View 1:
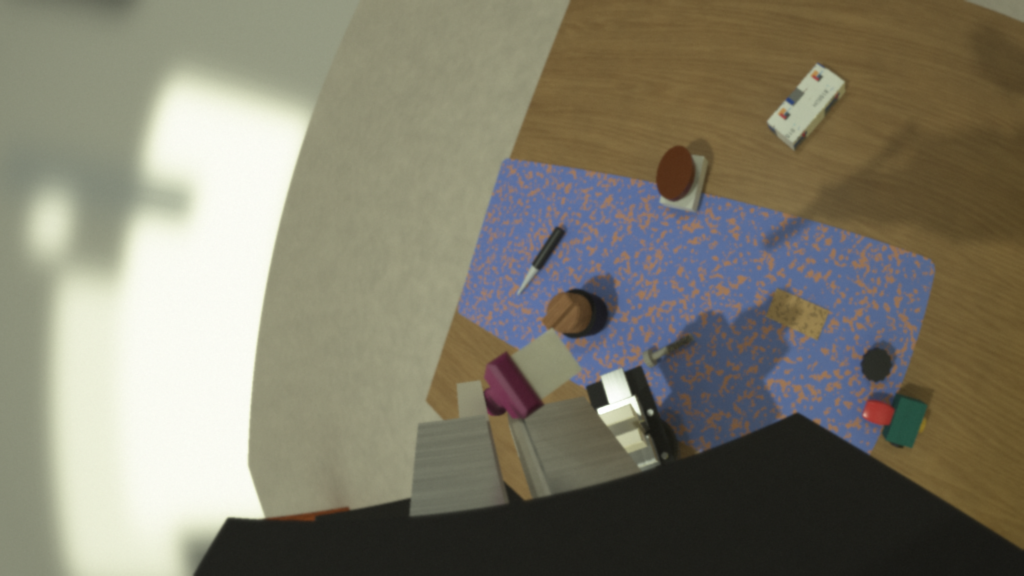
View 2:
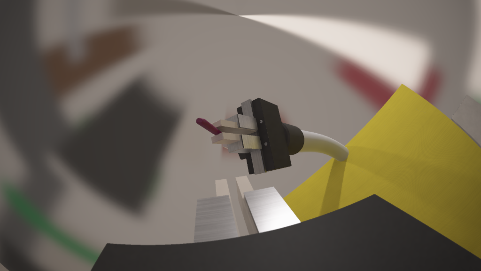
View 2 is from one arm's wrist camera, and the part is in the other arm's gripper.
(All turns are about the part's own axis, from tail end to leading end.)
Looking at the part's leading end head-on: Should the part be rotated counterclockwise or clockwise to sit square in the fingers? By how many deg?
counterclockwise, 25 degrees
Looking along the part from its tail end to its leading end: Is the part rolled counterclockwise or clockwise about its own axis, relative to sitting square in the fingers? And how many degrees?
counterclockwise, 25 degrees
